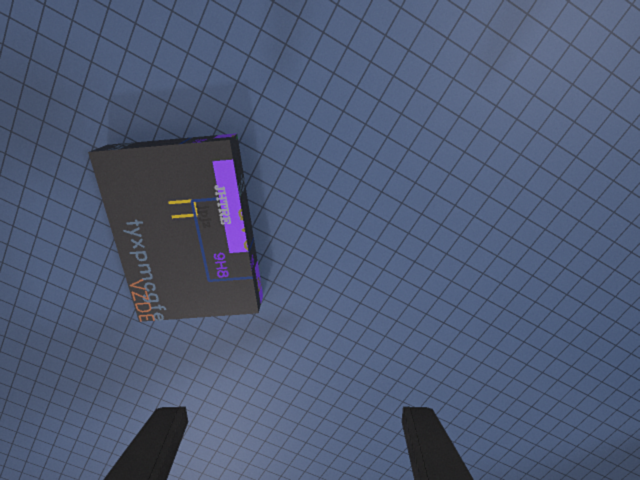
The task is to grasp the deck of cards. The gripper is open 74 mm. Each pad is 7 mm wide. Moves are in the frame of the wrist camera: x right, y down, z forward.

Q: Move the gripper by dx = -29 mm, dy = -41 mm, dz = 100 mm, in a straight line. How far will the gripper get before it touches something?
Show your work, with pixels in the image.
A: Path of the gripper's tip: [294, 413] to [255, 272]
Height above the table: 85 mm to -23 mm
After 70 mm, a finger hits the deck of cards at [185, 304].
Answer: About 70 mm
